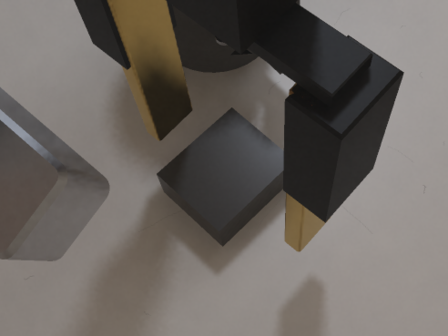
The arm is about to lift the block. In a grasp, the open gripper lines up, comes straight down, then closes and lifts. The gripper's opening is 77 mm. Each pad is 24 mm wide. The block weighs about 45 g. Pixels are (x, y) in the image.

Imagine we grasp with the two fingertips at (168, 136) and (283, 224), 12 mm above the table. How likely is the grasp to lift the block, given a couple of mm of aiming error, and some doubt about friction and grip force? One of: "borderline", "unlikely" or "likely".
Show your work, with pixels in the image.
Way in: clear.
The fingers overlap it by 10 mm from their tips.
Width at the pads: 44 mm
Once gripped, the pads press on it head-on.
Weight: about 45 g
Center of mass: (227, 176), 2 mm horizontally from the middle of where it's gripped
The pads can hold that.
Answer: likely
